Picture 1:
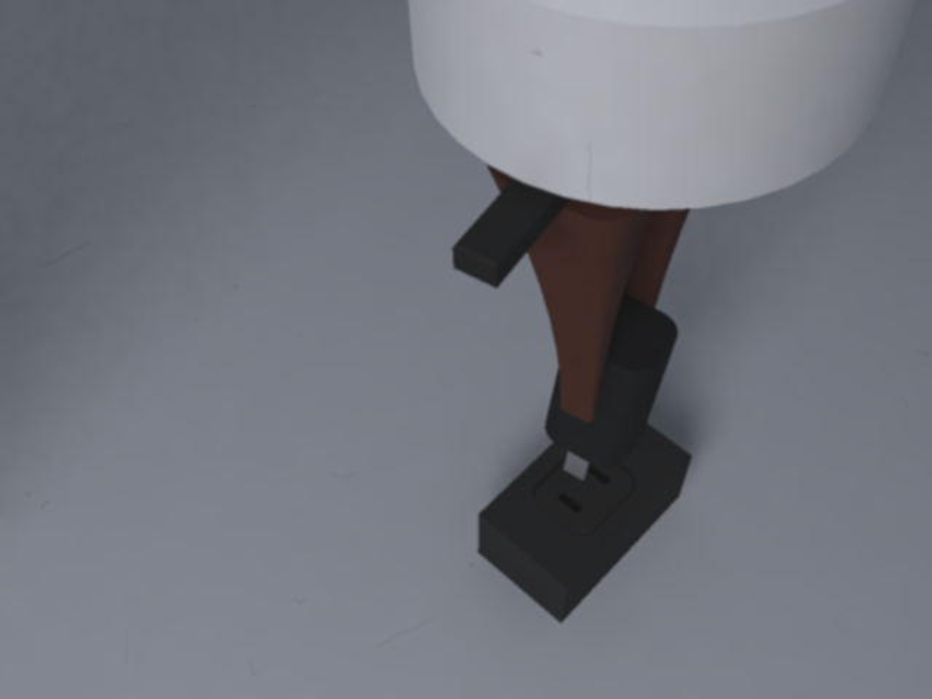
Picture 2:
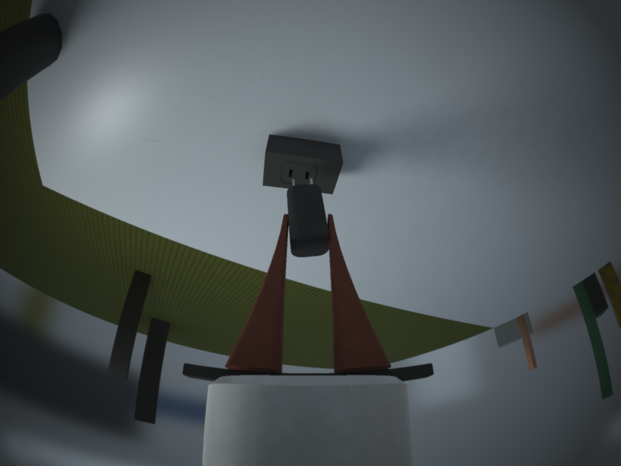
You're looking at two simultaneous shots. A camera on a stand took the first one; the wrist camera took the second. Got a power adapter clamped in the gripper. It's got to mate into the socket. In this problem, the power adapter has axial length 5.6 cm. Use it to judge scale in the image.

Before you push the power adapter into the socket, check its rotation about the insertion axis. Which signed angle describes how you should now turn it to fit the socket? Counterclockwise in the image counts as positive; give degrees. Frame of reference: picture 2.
-10°
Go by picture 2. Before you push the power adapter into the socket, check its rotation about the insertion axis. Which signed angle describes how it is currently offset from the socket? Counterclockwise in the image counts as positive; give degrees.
+10°
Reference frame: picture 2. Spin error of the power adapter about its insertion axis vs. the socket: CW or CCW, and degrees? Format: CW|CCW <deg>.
CCW 10
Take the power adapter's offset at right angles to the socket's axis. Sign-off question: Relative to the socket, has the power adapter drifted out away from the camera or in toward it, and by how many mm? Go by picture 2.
In toward the camera, 2.4 mm
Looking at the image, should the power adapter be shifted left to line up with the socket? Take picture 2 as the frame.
Yes
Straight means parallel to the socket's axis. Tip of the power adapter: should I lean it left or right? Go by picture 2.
Right.
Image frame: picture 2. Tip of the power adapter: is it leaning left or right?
Left.
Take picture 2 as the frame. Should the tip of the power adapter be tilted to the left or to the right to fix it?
The tip should be tilted to the right.
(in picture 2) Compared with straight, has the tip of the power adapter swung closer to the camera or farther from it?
closer
